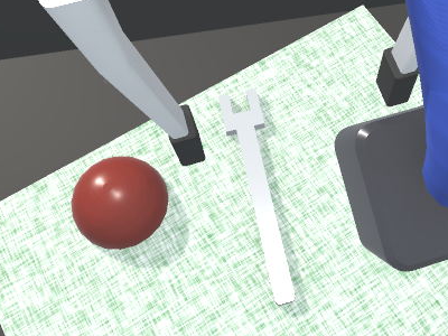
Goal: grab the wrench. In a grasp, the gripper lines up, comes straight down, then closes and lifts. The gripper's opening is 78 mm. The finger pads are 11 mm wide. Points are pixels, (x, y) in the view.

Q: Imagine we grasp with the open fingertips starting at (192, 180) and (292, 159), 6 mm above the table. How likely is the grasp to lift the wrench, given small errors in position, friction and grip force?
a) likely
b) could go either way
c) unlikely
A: b
